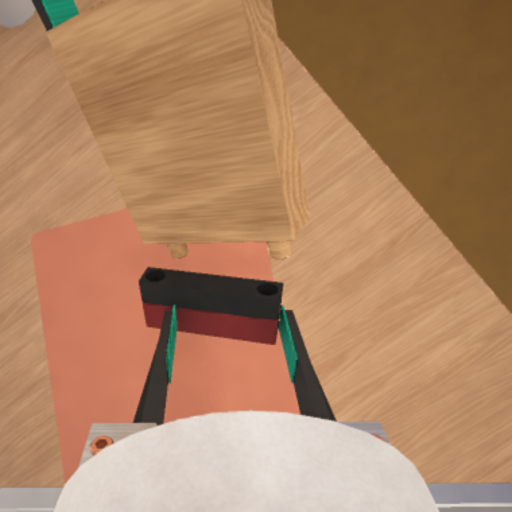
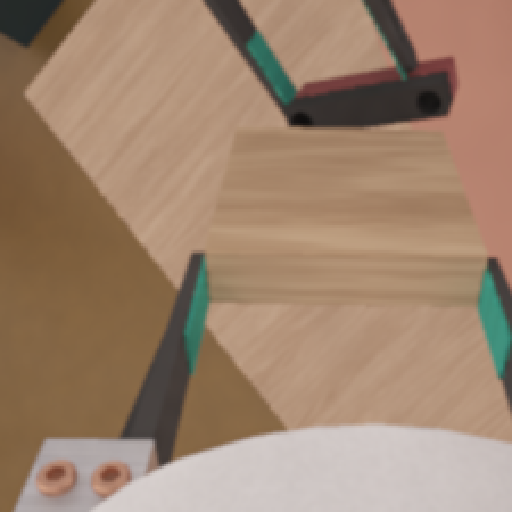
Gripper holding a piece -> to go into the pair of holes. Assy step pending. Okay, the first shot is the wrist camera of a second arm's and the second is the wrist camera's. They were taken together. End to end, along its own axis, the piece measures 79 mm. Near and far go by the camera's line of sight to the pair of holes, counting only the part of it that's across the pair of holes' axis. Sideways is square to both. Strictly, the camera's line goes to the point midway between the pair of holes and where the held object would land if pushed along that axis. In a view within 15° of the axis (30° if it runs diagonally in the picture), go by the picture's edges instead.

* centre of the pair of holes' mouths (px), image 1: [210, 282]
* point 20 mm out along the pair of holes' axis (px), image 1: [208, 235]
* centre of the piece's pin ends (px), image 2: [338, 138]
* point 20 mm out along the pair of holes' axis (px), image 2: [346, 141]
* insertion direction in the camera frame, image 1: [0.01, 0.75, 0.66]
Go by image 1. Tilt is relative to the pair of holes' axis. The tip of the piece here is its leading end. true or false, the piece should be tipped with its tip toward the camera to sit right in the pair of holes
false
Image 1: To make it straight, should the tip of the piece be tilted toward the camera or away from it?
The tip should be tilted 4.4° away from the camera.
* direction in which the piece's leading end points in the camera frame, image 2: [0.01, -0.59, 0.81]
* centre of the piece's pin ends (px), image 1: [226, 254]
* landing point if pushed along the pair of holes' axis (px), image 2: [347, 122]
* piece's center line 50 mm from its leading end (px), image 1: [178, 109]
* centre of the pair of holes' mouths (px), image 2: [362, 113]
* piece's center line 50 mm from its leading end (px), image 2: [341, 216]
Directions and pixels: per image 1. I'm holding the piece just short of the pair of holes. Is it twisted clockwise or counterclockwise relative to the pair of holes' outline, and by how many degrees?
Clockwise, 17.5 degrees.
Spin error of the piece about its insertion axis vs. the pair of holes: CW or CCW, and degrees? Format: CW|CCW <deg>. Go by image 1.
CW 17.5
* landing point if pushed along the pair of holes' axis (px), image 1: [226, 280]
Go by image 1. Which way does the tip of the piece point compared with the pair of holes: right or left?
Right
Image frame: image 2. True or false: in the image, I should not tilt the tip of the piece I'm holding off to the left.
True
